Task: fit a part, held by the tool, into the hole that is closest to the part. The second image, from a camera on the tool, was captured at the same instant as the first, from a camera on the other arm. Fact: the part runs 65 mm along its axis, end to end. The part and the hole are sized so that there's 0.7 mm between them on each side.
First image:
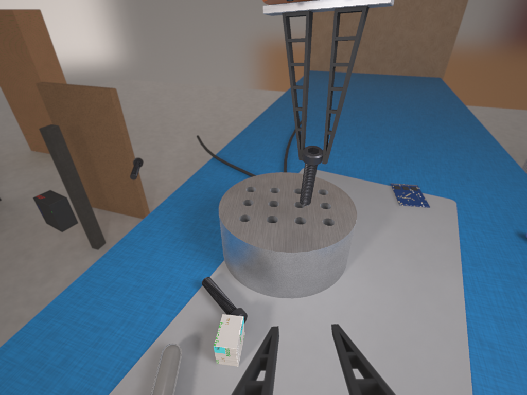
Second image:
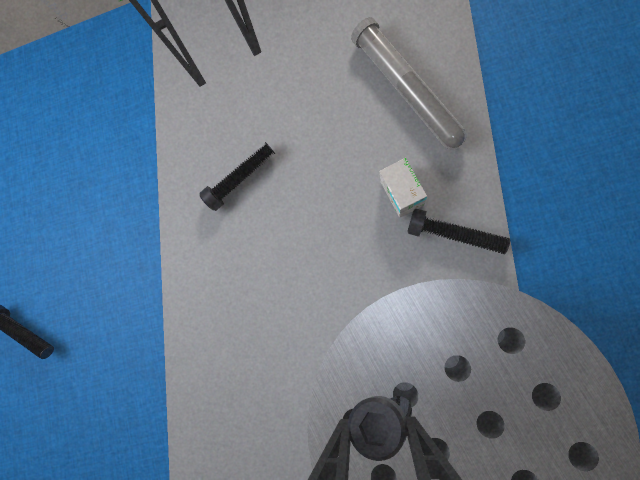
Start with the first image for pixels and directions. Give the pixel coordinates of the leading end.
(305, 202)
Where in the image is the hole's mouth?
(300, 220)
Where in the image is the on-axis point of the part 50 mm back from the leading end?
(311, 164)
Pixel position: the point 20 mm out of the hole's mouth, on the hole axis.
(301, 205)
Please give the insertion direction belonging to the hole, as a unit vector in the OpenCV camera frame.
[0.00, 0.84, 0.55]
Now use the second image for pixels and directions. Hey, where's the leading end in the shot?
(399, 409)
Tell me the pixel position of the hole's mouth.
(405, 395)
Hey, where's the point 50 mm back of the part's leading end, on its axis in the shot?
(382, 422)
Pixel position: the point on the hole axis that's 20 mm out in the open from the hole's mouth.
(406, 405)
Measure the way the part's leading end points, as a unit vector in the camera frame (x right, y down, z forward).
[0.30, 0.29, 0.91]
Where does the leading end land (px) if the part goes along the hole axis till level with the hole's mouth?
(399, 395)
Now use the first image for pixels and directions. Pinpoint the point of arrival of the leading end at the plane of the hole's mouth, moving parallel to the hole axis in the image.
(303, 221)
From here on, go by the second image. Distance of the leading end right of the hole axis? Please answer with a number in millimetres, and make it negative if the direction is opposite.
-3.4
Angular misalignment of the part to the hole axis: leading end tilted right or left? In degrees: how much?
right, 7.0°
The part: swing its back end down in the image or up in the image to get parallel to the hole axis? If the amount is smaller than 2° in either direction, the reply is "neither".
down
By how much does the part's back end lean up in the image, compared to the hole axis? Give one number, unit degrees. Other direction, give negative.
9.6
